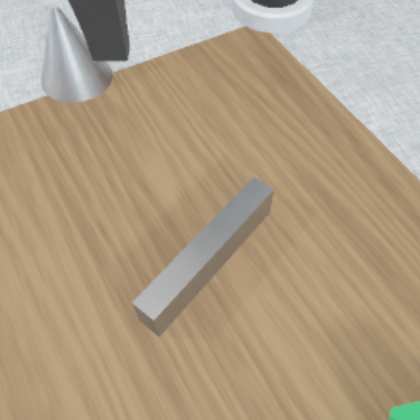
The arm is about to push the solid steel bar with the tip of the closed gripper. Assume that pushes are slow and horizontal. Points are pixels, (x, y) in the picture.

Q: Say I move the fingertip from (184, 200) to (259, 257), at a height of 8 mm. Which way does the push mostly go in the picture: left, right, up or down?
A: right

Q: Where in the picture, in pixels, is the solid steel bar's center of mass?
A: (208, 252)

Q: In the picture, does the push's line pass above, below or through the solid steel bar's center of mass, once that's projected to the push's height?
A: Above it

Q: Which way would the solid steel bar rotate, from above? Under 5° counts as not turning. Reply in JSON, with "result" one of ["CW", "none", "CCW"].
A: {"result": "CW"}
